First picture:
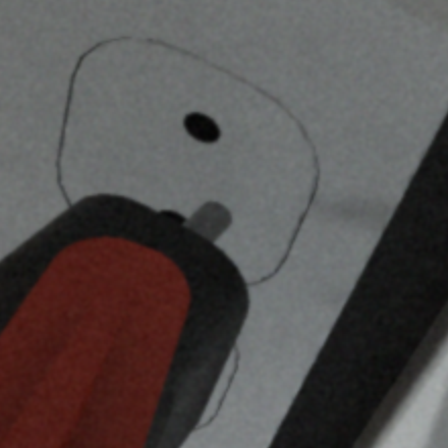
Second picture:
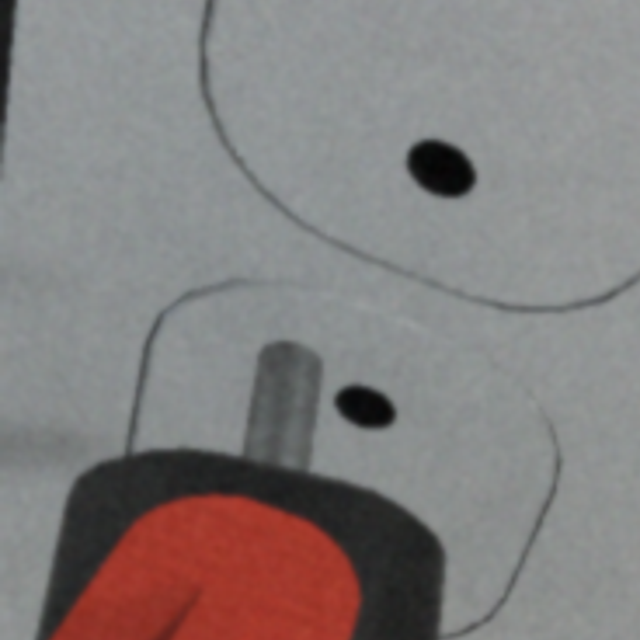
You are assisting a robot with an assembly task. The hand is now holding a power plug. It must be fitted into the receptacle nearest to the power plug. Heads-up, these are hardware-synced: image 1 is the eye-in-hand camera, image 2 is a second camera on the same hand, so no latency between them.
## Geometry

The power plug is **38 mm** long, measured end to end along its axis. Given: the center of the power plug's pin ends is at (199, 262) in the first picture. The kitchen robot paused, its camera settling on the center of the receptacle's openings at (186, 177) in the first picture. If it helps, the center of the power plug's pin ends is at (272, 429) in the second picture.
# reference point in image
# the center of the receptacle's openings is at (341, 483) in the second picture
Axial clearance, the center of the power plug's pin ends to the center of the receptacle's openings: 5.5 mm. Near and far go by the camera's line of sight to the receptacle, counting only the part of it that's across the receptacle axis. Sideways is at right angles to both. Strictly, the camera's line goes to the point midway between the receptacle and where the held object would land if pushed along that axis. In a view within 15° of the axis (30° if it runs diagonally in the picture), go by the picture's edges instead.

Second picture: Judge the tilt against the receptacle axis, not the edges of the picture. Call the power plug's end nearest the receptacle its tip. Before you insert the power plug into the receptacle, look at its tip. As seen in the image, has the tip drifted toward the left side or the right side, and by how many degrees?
The left side, 9 degrees
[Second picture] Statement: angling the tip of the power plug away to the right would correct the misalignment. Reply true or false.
true
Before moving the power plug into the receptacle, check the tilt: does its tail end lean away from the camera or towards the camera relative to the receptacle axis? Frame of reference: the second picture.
Away
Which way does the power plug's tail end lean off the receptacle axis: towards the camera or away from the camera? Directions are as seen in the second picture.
Away
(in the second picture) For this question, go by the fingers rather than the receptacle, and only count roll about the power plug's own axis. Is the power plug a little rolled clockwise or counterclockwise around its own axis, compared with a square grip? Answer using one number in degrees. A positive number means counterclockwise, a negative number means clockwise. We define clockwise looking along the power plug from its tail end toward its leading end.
1
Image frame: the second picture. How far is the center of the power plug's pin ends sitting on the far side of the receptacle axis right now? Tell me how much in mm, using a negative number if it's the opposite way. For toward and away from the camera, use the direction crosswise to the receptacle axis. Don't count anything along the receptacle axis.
-8.9
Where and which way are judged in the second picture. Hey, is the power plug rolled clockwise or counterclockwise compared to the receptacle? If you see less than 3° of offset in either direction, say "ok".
ok
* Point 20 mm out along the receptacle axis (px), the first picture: (128, 272)
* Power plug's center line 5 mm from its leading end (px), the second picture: (264, 481)
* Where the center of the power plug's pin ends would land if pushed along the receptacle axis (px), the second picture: (290, 384)
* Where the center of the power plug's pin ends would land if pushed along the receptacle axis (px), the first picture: (212, 237)
